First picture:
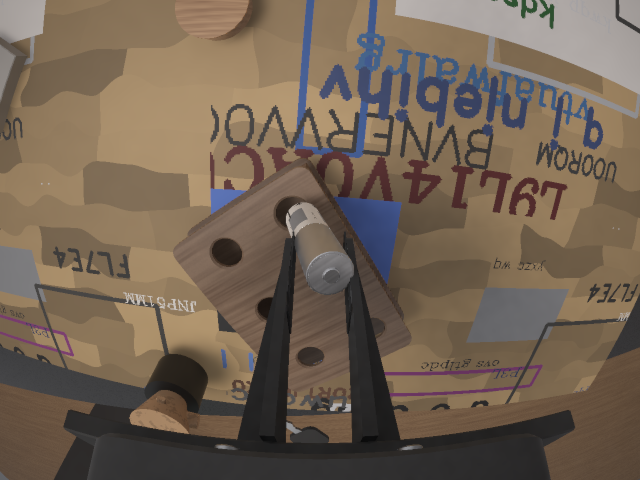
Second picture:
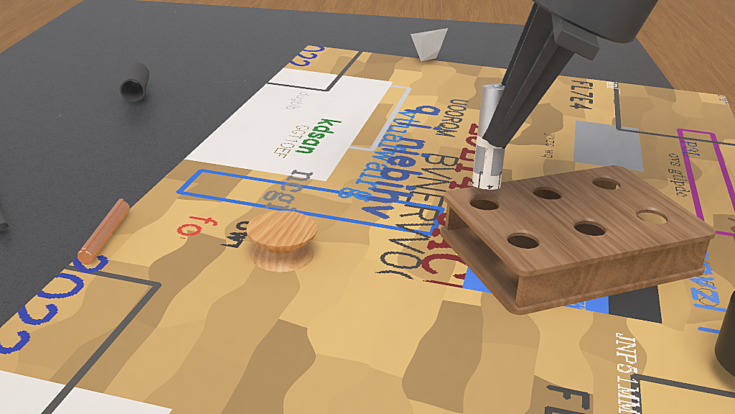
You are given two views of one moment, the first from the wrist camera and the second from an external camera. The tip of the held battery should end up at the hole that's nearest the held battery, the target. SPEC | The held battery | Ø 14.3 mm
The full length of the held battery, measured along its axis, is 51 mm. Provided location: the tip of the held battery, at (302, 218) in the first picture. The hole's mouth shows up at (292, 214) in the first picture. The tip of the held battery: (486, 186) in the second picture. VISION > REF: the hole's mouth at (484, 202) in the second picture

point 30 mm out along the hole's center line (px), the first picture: (286, 241)
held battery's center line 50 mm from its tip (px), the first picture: (330, 274)
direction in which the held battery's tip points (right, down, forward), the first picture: [-0.20, -0.38, 0.90]
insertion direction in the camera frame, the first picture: [0.00, -0.40, 0.92]
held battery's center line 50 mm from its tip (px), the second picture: (497, 86)
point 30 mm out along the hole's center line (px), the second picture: (491, 147)
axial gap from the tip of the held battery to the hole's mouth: 6.5 mm
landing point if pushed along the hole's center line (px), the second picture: (484, 197)
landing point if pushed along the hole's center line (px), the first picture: (303, 213)
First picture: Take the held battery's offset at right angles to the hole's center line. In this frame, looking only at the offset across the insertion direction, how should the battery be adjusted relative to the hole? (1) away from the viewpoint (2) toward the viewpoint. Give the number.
1
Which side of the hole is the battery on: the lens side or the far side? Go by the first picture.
the lens side
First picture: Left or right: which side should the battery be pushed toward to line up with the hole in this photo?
left
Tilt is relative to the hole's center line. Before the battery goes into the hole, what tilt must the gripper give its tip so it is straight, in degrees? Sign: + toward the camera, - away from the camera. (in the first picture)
+3°
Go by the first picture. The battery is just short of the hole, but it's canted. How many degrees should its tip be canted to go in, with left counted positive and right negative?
-11°
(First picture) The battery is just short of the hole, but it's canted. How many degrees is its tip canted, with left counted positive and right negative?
+11°
